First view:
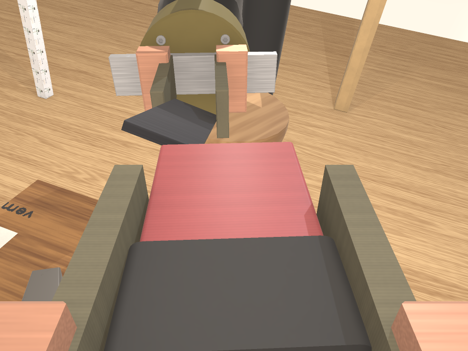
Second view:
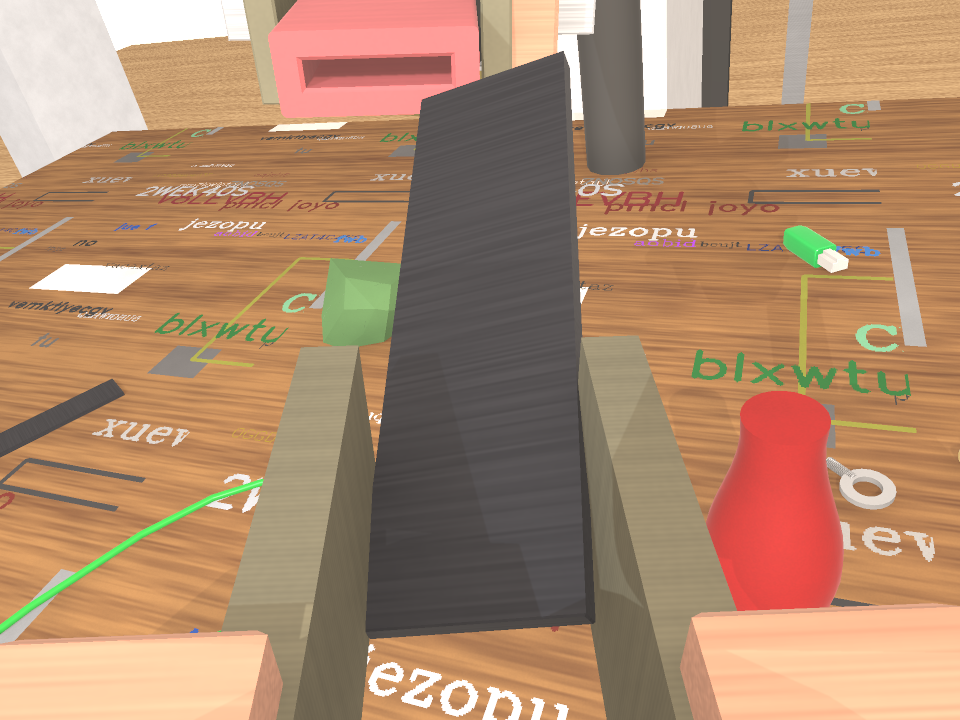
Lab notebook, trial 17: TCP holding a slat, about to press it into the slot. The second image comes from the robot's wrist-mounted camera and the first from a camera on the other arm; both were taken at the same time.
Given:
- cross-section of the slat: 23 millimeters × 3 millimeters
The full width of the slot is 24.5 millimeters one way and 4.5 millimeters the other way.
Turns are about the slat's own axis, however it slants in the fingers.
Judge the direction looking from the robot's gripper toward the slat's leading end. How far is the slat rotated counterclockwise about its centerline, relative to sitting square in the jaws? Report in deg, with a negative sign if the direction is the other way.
22
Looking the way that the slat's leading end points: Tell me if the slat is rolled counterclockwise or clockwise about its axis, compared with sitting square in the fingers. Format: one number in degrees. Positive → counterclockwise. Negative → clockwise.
22
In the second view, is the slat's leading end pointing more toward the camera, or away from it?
Away
